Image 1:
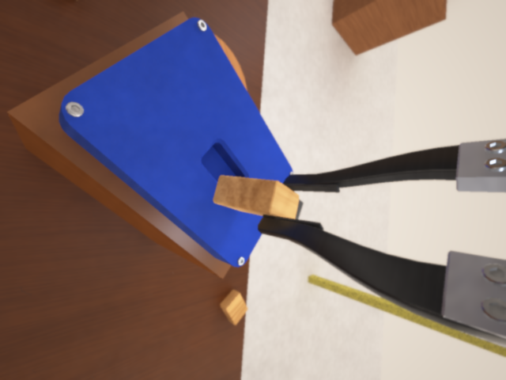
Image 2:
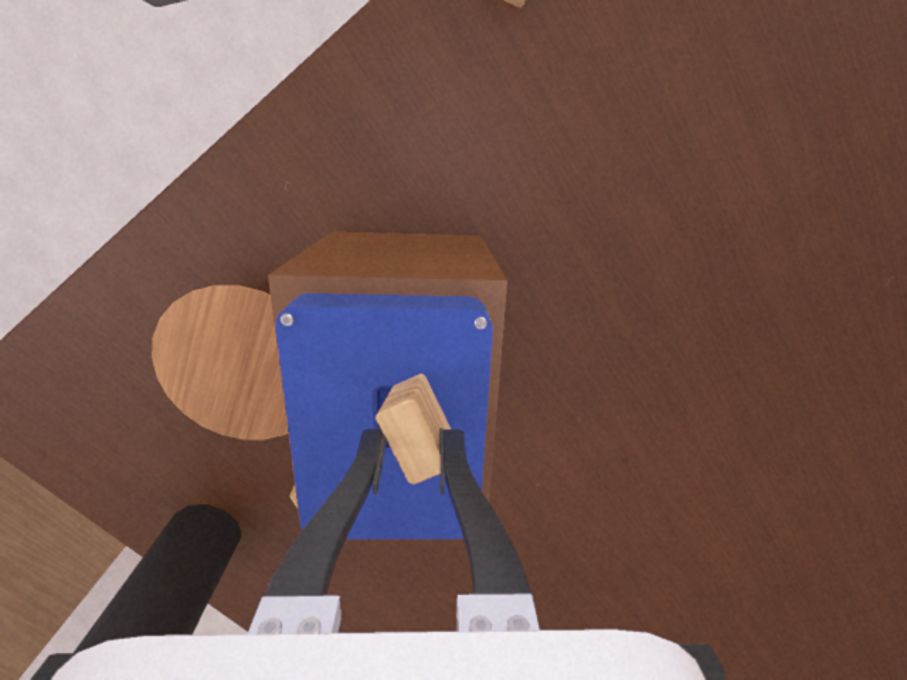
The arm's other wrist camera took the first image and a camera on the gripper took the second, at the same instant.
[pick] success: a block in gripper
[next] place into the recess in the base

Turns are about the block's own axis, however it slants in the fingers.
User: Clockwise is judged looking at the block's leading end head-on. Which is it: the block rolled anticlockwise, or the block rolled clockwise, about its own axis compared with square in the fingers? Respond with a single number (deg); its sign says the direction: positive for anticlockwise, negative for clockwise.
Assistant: -26
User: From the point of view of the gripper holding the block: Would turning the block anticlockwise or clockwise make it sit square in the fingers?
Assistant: Clockwise
